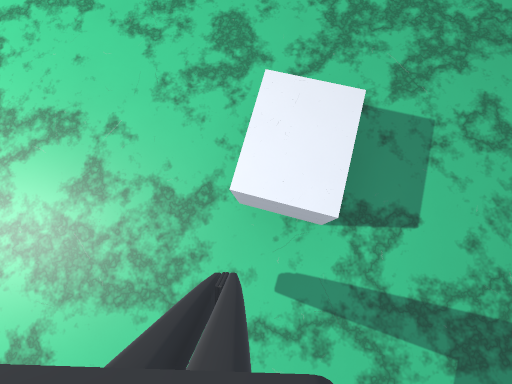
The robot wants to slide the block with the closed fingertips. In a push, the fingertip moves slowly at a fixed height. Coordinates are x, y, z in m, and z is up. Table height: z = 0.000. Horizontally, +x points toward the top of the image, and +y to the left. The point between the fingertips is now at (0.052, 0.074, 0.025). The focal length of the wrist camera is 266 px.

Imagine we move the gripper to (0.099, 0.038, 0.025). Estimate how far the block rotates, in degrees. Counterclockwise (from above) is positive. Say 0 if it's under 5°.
11
